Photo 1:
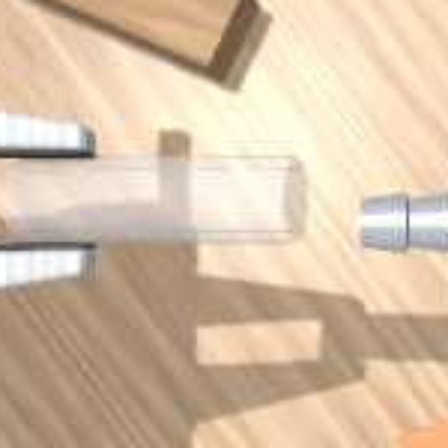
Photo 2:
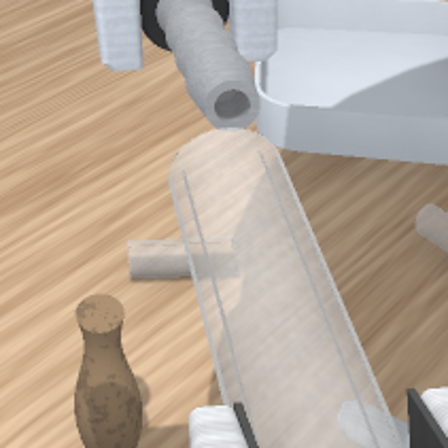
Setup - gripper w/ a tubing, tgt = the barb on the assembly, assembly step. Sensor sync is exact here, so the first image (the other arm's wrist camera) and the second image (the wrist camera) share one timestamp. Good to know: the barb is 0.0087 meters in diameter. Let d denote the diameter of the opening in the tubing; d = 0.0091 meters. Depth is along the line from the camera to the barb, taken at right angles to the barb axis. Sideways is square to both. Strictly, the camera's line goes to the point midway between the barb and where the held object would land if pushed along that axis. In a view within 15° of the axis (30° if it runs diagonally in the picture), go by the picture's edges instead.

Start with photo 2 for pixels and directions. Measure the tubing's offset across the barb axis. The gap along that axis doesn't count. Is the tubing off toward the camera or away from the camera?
away from the camera

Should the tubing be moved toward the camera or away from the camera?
toward the camera

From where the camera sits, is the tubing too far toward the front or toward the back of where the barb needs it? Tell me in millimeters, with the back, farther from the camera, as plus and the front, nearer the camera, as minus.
+0.7 mm

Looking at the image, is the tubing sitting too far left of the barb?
Yes

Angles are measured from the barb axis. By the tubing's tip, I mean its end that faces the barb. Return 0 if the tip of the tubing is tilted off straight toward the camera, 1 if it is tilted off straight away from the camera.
0

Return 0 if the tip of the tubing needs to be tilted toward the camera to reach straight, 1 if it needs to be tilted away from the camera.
1
